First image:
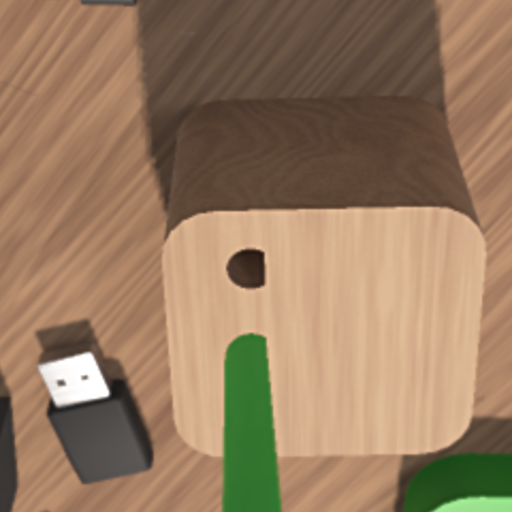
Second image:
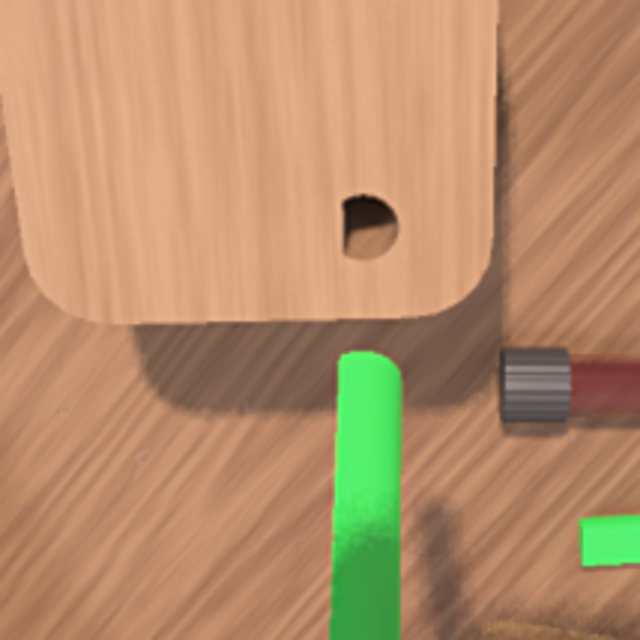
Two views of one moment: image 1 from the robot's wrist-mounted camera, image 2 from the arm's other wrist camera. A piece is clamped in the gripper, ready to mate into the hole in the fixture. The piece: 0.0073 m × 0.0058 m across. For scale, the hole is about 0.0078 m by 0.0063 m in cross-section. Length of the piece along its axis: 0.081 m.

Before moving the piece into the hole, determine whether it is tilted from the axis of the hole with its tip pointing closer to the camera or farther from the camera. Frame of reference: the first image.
farther

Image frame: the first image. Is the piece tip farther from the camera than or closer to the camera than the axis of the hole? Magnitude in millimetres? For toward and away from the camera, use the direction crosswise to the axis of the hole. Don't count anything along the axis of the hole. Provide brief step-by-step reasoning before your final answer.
The first image: tip at (251, 358), hole at (250, 269)
The second image: tip at (362, 380), hole at (363, 227)
Let g be the gap along the axis, d the offset away from the first image's camera, and s the offset to the right in the first image
s ≈ 0.2 mm
In the first image it looks 12.3 mm out along the axis: 0.55 g + 0.83 d = 12.3
In the second image it looks 14.3 mm out along the axis: 0.36 g - 0.93 d - 0.02 s = 14.3
Solving: g = 28.8 mm, d = -4.2 mm
Answer: 4.2 mm closer

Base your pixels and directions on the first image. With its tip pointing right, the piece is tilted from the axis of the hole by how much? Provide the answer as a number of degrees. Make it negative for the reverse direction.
-1
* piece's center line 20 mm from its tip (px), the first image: (254, 415)
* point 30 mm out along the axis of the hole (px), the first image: (249, 388)
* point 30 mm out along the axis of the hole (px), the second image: (364, 344)
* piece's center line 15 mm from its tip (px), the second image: (359, 499)
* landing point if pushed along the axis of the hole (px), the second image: (361, 264)
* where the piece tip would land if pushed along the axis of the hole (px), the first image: (251, 246)

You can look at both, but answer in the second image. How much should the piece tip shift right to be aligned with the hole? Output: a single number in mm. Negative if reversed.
0.2

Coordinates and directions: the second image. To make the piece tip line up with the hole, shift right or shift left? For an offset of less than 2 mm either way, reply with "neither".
neither

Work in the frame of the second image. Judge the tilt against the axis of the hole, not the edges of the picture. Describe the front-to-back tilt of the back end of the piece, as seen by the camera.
Leaning away from the camera

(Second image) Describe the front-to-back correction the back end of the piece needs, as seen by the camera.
Leaning toward the camera

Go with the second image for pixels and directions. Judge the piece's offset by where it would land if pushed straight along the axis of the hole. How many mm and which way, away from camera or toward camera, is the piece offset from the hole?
4.3 mm away from the camera.

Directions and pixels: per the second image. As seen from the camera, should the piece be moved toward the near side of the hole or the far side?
near
